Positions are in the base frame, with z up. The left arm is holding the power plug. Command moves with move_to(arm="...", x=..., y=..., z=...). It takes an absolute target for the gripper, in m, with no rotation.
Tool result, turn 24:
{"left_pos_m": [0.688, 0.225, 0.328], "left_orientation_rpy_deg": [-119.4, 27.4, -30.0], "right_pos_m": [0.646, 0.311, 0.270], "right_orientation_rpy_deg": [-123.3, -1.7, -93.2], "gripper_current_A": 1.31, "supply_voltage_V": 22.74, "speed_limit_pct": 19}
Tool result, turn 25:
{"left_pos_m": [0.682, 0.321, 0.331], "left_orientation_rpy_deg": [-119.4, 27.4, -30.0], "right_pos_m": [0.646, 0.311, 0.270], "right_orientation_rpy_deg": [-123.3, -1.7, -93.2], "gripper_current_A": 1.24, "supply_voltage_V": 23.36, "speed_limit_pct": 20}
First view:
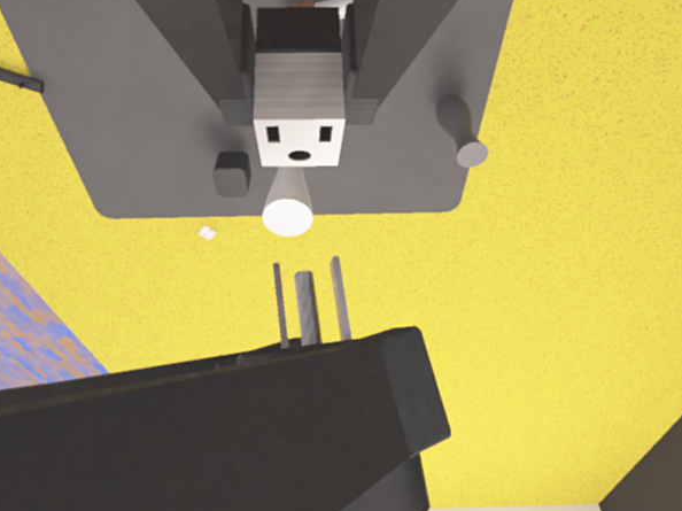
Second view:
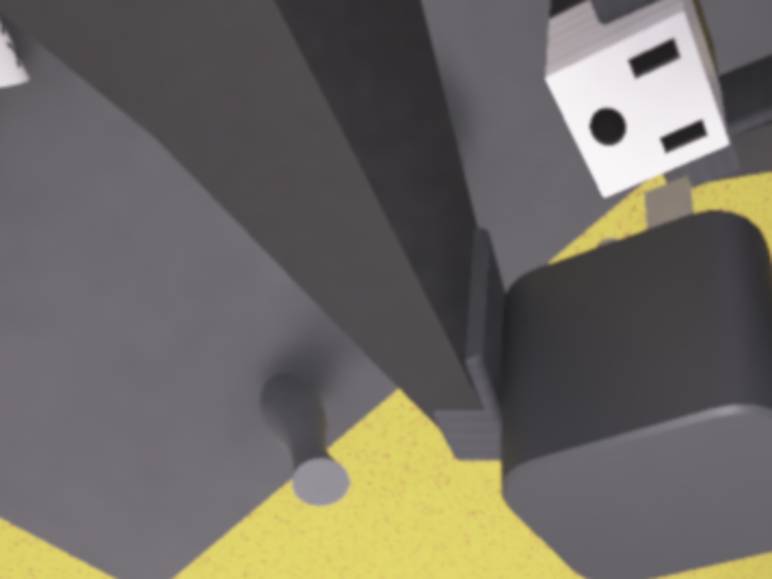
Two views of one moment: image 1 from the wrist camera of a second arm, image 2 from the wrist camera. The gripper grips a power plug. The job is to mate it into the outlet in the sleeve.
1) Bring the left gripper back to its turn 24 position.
move_to(arm="left", x=0.688, y=0.225, z=0.328)

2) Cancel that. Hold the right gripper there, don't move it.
move_to(arm="right", x=0.646, y=0.311, z=0.270)

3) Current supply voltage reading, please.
23.36 V
